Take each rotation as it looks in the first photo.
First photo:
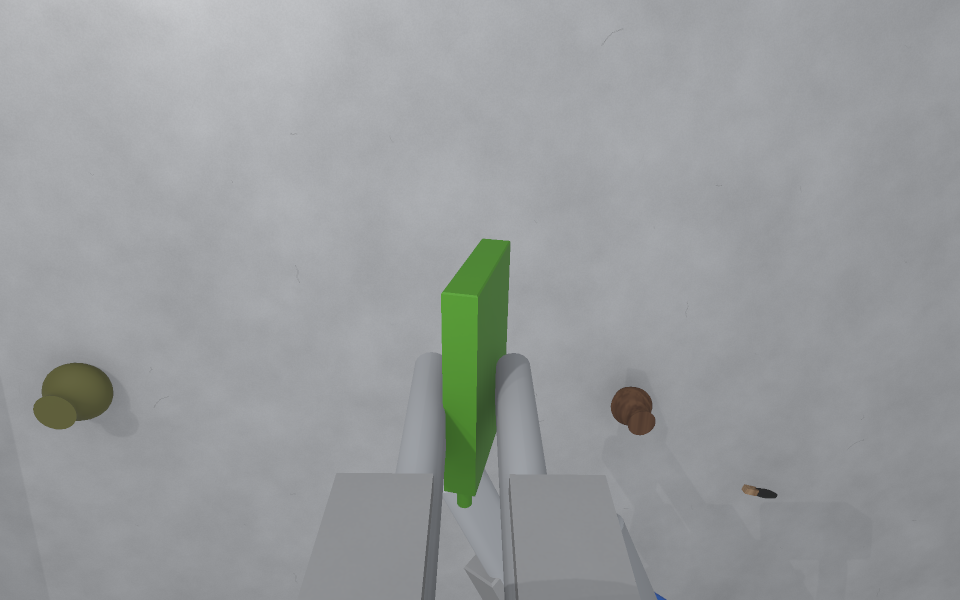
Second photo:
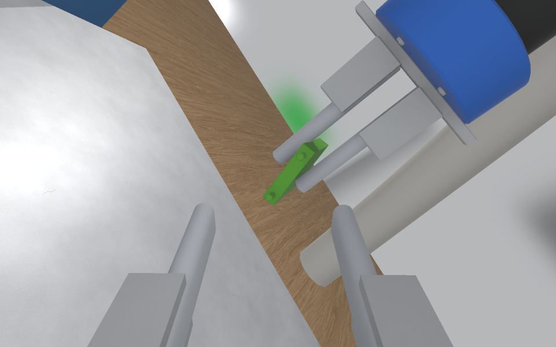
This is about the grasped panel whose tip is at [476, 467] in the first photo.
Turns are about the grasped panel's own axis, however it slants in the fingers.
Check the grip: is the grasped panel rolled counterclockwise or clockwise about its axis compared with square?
clockwise
